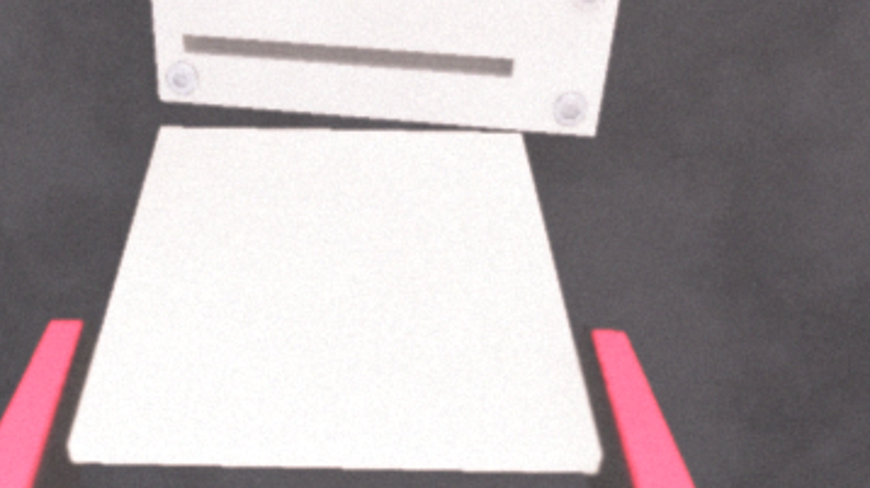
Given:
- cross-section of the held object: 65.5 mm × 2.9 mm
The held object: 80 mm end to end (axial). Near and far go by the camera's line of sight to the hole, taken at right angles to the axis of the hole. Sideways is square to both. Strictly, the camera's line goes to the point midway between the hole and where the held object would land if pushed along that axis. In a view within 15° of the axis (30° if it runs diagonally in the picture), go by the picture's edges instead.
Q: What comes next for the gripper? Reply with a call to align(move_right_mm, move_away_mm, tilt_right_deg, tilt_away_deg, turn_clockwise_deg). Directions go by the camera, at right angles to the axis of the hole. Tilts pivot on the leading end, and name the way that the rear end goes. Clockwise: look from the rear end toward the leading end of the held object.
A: align(-5.2, -5.1, -10, -2, 0)
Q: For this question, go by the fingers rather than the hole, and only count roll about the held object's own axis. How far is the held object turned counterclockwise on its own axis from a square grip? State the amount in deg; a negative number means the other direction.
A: 0
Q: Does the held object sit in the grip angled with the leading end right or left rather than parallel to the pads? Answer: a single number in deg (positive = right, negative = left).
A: 0
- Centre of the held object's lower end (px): x=340, y=137
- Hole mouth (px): x=344, y=55
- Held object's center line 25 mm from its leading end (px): x=338, y=212
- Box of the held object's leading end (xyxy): [161, 127, 520, 146]
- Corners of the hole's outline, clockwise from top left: x=182, y=33, x=514, y=58, x=512, y=78, x=183, y=53
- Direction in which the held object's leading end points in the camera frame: [0.02, -0.64, 0.77]
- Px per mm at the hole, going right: 5.0
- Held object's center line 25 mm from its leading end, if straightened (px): x=316, y=198
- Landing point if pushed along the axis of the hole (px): x=358, y=88
